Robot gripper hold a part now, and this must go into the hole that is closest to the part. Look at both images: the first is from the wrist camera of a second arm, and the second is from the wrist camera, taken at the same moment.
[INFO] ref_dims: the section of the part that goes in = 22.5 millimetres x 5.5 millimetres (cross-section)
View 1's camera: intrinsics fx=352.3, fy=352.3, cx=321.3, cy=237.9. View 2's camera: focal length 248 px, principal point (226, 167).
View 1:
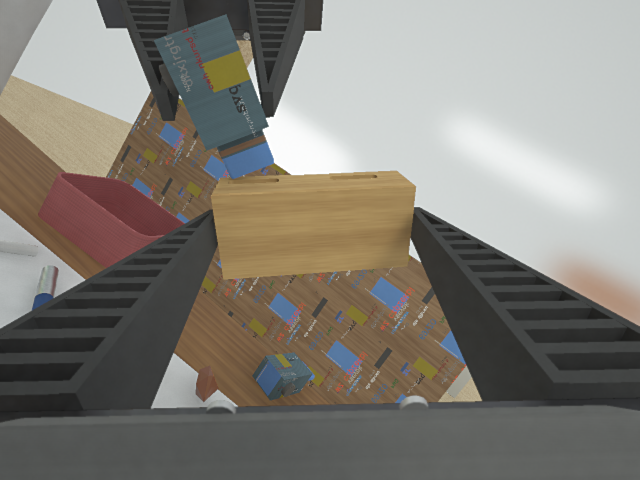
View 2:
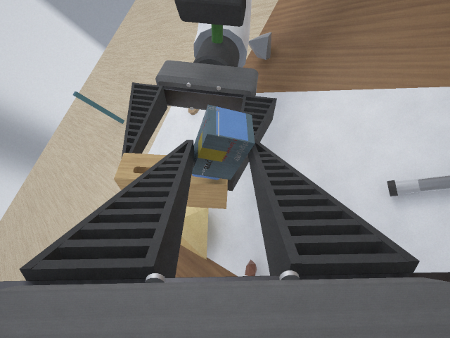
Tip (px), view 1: (253, 170)
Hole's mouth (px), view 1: (253, 181)
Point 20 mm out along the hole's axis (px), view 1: (249, 137)
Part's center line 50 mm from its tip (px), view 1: (205, 58)
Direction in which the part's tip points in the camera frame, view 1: [0.31, 0.84, 0.44]
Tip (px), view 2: (205, 175)
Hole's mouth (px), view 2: (206, 173)
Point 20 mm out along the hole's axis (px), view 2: (204, 158)
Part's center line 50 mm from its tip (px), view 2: (225, 134)
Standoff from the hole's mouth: 4 mm
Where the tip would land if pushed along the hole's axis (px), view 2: (205, 178)
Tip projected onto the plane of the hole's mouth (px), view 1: (254, 178)
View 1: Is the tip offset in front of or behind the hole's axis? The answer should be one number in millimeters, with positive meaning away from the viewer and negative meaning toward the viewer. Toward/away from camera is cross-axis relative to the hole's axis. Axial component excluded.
4
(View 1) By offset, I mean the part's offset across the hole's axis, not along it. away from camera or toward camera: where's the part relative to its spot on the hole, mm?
away from camera, 4 mm
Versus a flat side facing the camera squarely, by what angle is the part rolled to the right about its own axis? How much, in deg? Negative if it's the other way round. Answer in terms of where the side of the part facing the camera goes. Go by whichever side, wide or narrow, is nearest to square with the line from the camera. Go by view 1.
-3
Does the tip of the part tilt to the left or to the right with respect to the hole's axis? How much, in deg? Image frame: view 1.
Right, 18°
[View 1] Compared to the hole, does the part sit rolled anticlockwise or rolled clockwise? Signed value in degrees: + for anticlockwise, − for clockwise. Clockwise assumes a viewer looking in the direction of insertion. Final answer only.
5
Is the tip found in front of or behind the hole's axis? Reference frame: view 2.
In front
